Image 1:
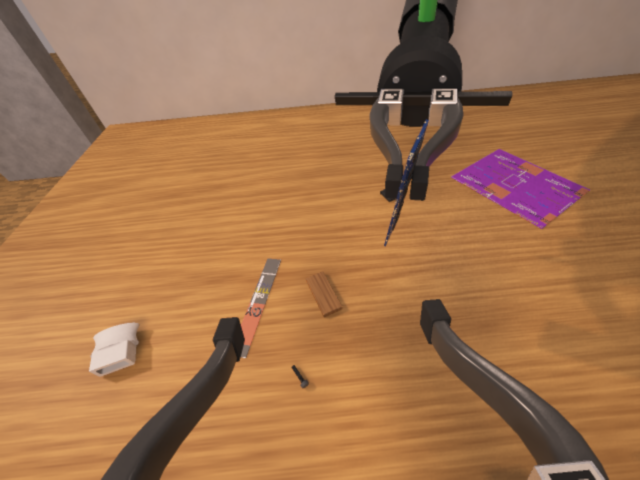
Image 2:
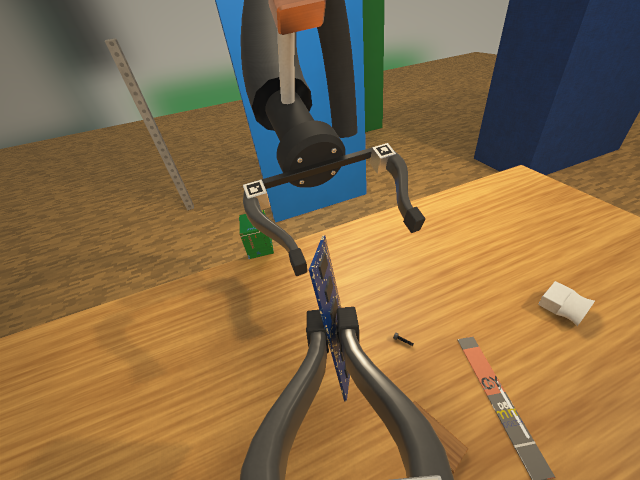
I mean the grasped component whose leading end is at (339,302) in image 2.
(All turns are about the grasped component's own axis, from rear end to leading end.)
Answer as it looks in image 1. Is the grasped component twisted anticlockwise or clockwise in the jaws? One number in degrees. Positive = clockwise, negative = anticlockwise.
7

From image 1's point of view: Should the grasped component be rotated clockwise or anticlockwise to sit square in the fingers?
Anticlockwise

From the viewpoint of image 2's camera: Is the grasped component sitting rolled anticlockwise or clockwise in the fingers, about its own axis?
Anticlockwise

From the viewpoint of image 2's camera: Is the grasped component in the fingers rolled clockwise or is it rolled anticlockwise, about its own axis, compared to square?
Anticlockwise
